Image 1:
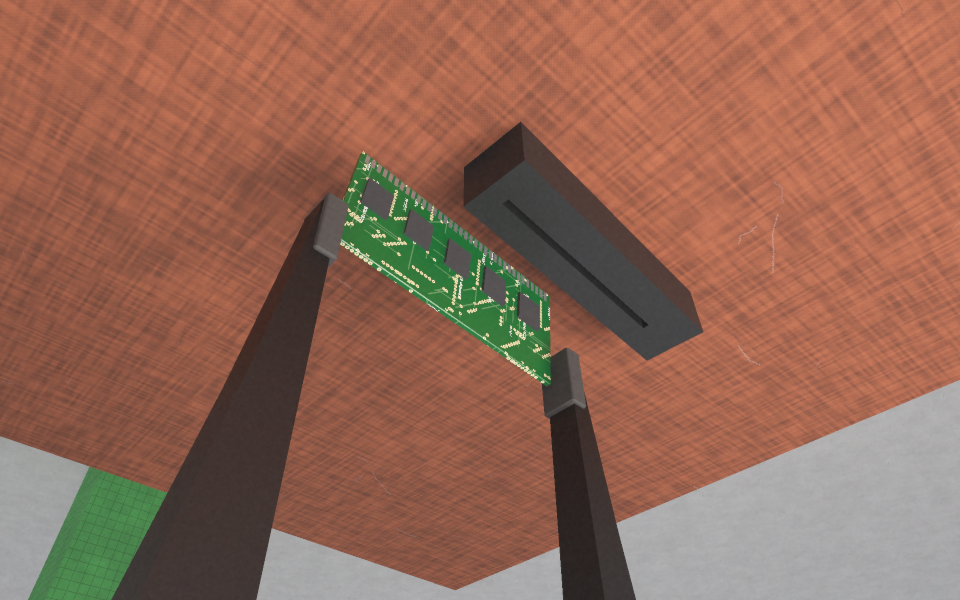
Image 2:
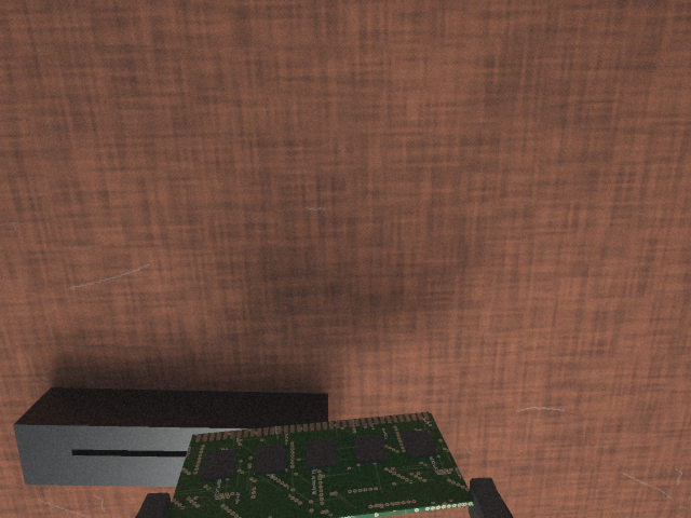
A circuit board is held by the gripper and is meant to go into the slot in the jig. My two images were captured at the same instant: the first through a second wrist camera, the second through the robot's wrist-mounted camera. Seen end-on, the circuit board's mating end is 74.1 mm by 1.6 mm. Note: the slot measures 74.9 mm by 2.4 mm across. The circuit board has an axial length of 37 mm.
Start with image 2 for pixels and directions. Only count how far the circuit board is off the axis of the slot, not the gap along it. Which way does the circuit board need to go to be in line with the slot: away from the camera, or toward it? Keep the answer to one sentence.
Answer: It needs to go away from the camera.
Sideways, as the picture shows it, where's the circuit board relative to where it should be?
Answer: Too far right
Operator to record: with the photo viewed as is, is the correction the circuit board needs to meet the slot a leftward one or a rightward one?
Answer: Leftward
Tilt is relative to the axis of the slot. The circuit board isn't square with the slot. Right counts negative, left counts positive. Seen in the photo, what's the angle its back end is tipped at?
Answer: -4°
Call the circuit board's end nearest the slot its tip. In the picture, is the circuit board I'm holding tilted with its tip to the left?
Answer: Yes
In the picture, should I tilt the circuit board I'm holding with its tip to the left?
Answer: No
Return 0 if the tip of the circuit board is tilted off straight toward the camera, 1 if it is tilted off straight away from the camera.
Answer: 1
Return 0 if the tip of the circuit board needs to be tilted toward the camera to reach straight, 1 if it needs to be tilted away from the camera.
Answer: 0
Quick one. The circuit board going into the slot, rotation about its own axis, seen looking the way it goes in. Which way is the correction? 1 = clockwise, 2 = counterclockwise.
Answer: 1
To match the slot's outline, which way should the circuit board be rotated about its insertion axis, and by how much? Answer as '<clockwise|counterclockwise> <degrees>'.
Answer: clockwise 4
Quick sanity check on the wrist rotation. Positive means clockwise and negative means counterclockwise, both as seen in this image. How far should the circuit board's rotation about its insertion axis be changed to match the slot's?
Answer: 4°
